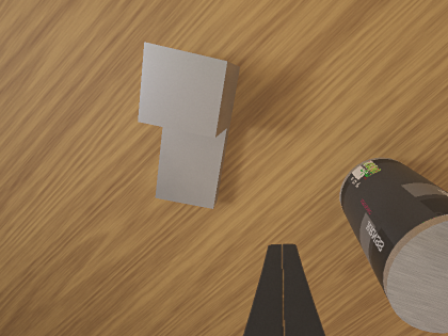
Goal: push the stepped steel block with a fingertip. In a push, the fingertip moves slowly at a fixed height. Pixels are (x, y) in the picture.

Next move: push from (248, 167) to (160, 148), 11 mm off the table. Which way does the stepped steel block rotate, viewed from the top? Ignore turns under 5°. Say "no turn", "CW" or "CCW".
CW

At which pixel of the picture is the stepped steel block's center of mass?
(194, 113)

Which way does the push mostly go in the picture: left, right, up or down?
left
